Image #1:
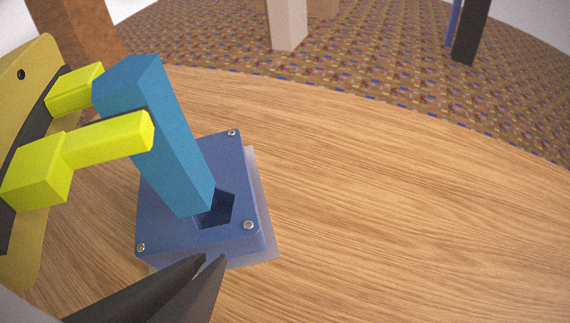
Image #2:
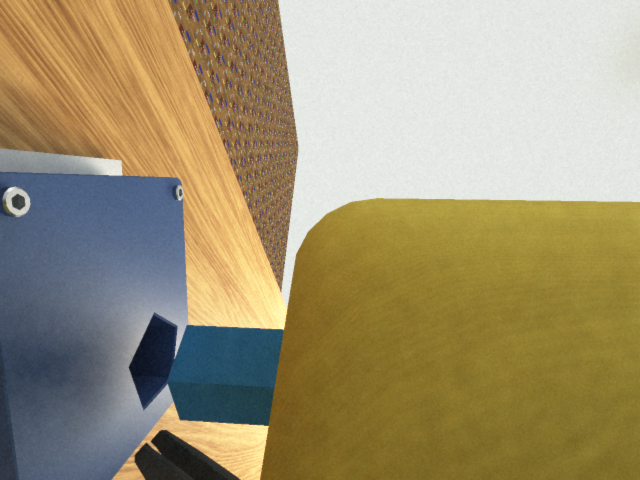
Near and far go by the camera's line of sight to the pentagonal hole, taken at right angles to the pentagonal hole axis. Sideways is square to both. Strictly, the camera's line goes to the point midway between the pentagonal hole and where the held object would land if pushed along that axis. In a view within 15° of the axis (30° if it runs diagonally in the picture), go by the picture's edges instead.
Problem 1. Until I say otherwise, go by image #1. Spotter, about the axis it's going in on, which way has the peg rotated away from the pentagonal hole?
Counterclockwise
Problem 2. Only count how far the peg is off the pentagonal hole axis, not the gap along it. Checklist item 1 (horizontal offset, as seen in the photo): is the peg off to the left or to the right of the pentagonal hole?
Left
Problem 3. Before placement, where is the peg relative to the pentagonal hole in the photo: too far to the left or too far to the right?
It's too far to the left.
